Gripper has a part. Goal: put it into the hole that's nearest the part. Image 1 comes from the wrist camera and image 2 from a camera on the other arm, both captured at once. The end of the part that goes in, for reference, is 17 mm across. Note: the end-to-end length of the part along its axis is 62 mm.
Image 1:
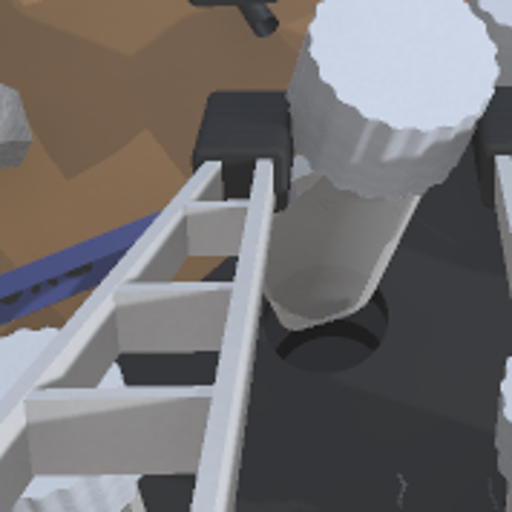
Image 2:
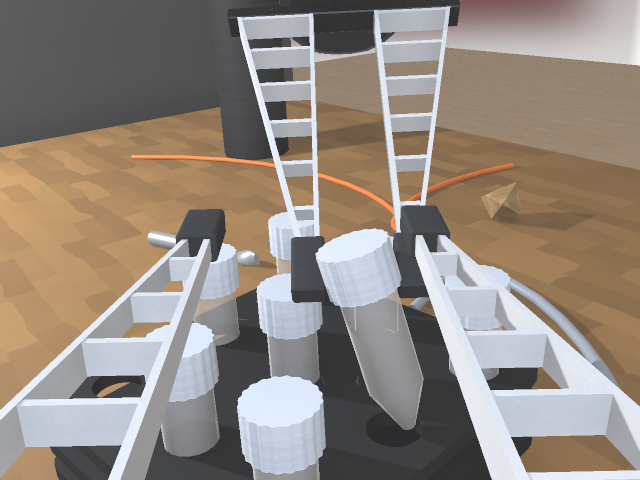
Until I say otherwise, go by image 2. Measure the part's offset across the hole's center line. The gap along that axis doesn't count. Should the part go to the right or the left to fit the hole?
It should go to the left.

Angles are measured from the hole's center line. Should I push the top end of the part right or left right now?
Right

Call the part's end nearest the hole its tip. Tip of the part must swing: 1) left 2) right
1

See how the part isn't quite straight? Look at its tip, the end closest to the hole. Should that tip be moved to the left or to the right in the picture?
Left
